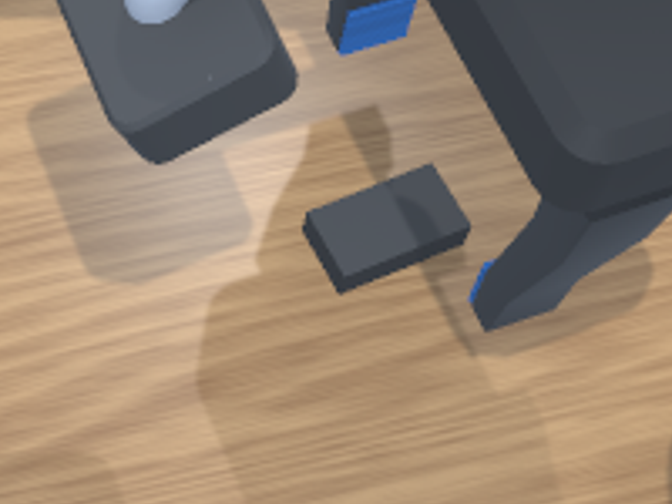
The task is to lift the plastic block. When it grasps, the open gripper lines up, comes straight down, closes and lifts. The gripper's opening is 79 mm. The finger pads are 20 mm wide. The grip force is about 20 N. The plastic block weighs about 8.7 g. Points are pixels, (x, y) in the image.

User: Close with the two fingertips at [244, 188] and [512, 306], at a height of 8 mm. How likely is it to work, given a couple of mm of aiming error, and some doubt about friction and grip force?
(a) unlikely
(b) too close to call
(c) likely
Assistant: c
